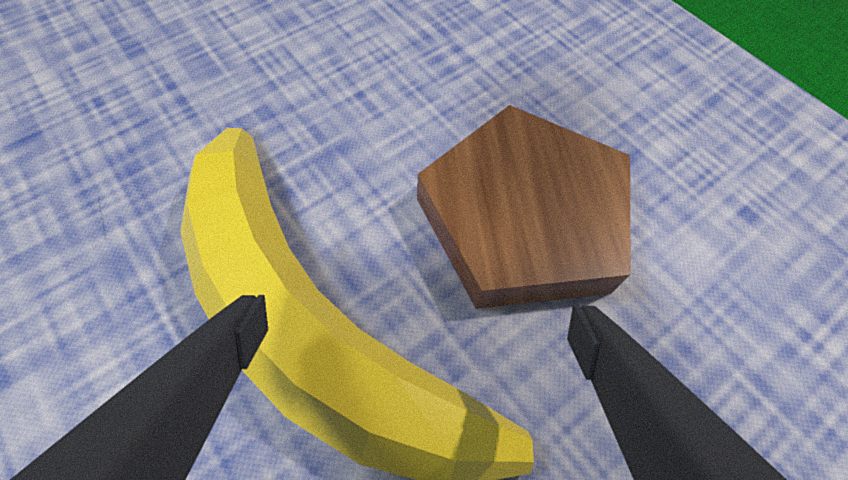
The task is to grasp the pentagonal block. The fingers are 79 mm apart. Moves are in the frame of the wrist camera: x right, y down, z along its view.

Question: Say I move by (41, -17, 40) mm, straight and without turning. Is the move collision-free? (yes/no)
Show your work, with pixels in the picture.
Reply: Path of the gripper's tip: (418, 316) to (538, 249)
Height above the table: 50 mm to 23 mm
Nothing is in the way.
Answer: yes

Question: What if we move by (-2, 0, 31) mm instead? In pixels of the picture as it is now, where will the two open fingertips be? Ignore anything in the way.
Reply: (291, 298) and (534, 305)

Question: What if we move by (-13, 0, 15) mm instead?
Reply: (239, 304) and (509, 312)

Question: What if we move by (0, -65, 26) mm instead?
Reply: (294, 94) and (544, 103)
